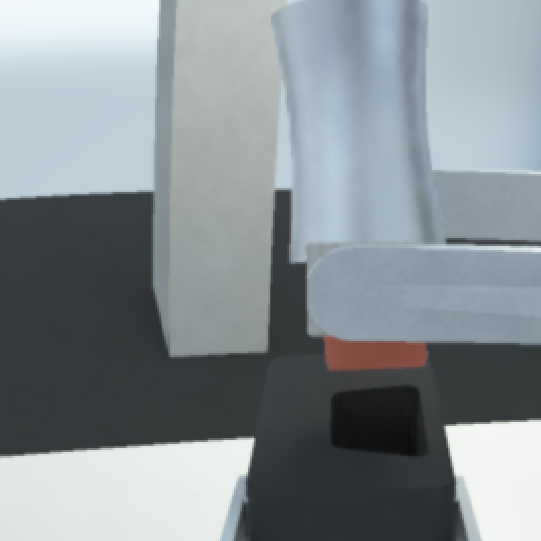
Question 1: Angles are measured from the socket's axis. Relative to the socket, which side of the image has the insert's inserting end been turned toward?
Right

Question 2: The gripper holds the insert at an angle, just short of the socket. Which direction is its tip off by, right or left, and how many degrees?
Right, 5 degrees

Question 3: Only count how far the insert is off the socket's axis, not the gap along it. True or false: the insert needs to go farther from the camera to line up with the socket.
False

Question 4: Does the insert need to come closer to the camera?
Yes.

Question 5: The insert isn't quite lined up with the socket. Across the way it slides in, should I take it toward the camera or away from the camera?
toward

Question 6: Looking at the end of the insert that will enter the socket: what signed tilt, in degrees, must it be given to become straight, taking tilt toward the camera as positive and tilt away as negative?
-17°

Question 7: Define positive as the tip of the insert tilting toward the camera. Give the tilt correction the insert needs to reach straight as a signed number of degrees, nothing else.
-17

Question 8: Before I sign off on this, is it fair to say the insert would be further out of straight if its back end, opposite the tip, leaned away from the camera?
Yes
